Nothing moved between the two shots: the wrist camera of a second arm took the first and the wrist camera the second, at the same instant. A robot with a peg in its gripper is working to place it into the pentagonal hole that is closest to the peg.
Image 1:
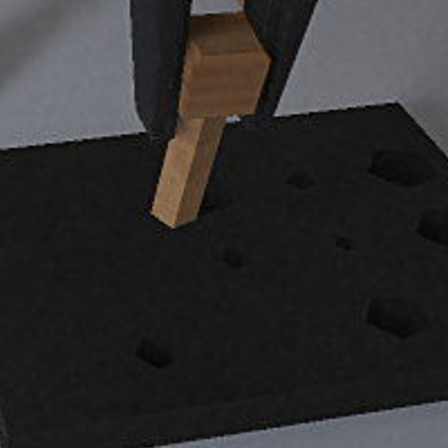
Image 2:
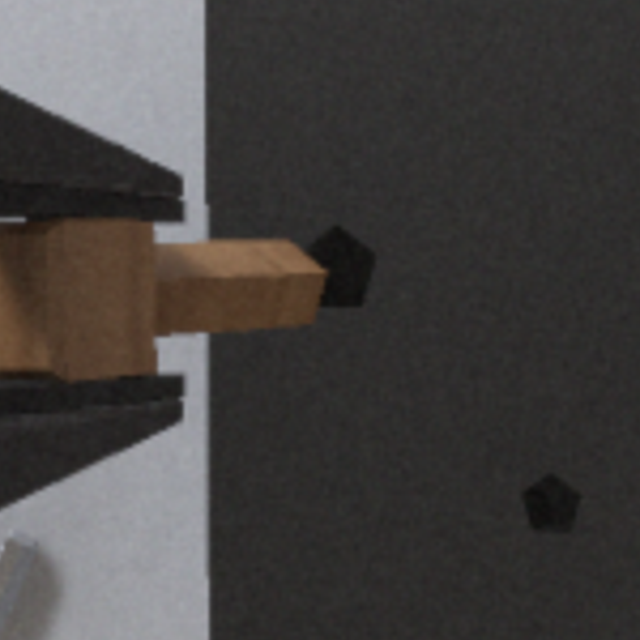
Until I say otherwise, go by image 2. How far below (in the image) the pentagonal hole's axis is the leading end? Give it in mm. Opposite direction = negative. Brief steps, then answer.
Leading end at [292, 286], pentagonal hole at [336, 270]
Gap along the axis ≈ 28.6 mm
Pushed straight in, it lands at [396, 288]
Its miss has a component of 16.8 px toward the bottom of the picture
Scale that way ≈ 9.02 px/mm
Offset = 16.8 / 9.02 = 1.9 mm
Final answer: +1.9

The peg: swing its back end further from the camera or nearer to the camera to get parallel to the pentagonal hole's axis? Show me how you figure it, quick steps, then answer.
If it were straight, the peg would be seen about 24° from end-on
It's seen about 34° from end-on
Its back end leans 34 - 24 = 10° further from the camera, so its leading end points nearer to the camera
Final answer: nearer

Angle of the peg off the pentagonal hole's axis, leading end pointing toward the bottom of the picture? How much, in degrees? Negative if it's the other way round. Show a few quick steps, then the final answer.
Leading end at [292, 286]
30 mm back along its center line: [88, 296]
If it were straight, that would be at [144, 284]
The difference has a component of 13.8 px toward the bottom of the picture
At about 12.18 px/mm, that's 13.8 / 12.18 = 1.1 mm
Its back end leans asin(1.1 / 30) = 2° that way, so its leading end points toward the top of the picture
Final answer: -2

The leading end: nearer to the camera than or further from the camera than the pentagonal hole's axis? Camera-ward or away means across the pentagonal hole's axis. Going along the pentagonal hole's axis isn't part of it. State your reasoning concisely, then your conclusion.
Image 2: leading end at [292, 286], pentagonal hole at [336, 270]
Image 1: leading end at [172, 212], pentagonal hole at [158, 351]
Let g be the gap along the axis, d the offset away from image 2's camera, and s the offset downward in image 2
s ≈ 1.9 mm
In image 2 it looks 4.2 mm out along the axis: 0.38 g + 0.93 d - 0.01 s = 4.2
In image 1 it looks 26.1 mm out along the axis: 0.74 g - 0.63 d + 0.25 s = 26.1
Solving: g = 28.6 mm, d = -7.1 mm
Final answer: nearer
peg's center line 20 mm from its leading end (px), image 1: [195, 132]
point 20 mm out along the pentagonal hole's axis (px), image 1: [169, 273]
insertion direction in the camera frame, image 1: [0.01, 0.74, 0.67]
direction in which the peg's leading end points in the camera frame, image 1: [-0.06, 0.61, 0.79]
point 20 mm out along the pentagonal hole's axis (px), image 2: [261, 267]
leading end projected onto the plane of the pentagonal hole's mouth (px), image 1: [157, 326]
